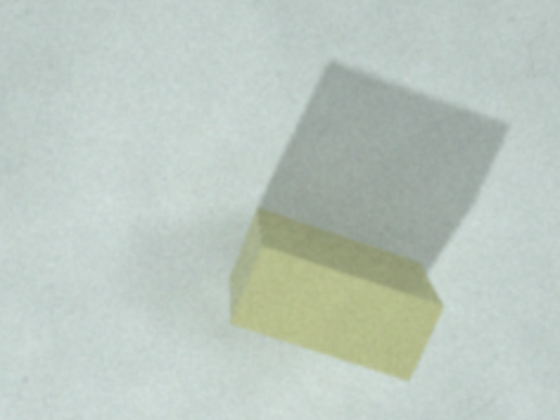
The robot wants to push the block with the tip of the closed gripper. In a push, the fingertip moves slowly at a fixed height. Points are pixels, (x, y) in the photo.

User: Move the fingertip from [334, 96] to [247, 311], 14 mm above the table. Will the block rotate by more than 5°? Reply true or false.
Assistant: true
